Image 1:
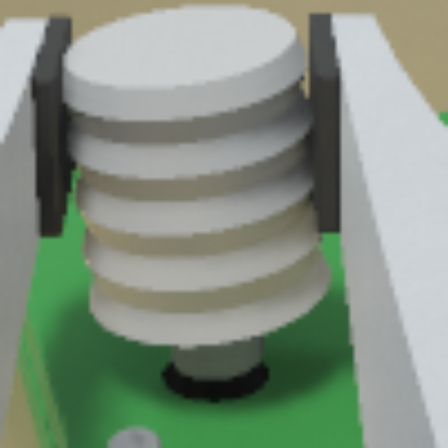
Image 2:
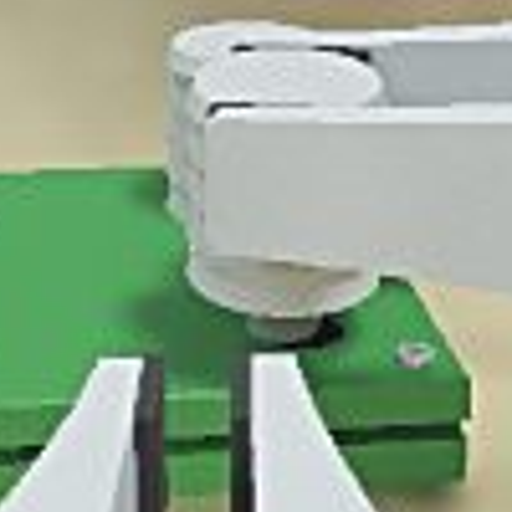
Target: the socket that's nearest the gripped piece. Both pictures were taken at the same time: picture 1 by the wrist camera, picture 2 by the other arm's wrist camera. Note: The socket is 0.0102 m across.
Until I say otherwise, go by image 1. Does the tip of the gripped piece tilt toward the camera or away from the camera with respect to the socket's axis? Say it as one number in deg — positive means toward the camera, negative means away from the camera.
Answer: 0

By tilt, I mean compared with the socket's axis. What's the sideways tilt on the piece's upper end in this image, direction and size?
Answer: Left, 6°

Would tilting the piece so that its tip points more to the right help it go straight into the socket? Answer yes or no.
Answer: no

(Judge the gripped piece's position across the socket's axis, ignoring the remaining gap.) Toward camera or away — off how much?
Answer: 2.3 mm away from the camera.

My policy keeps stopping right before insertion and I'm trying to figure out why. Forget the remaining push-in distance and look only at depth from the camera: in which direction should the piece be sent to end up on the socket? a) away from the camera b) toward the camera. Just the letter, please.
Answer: b
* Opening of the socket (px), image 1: [215, 374]
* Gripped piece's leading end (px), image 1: [218, 356]
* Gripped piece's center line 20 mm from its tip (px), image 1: [194, 164]
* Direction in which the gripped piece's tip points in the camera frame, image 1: [0.12, 0.96, 0.24]
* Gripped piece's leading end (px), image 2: [282, 324]
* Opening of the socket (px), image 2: [301, 331]
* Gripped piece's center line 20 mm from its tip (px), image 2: [285, 176]
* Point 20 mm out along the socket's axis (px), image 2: [305, 176]
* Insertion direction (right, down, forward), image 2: [0.00, 0.94, 0.35]
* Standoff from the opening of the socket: 0.6 mm
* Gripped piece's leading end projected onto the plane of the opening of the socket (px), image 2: [282, 329]
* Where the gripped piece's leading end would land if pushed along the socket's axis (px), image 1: [218, 361]

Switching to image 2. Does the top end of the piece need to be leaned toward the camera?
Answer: No

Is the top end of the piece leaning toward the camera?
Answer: Yes
